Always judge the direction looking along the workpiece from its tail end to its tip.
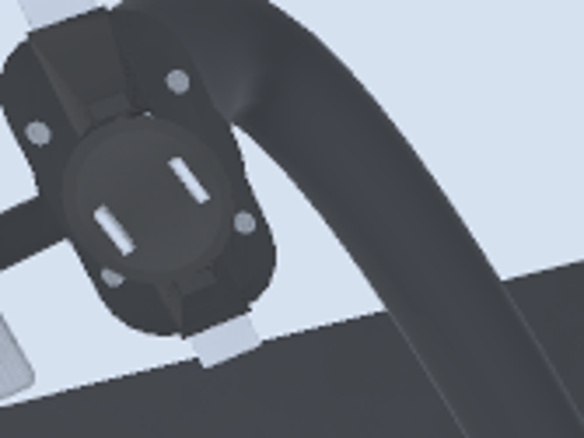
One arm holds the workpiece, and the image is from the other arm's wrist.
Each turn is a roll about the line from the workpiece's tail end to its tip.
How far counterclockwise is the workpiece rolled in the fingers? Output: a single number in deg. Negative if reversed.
-12
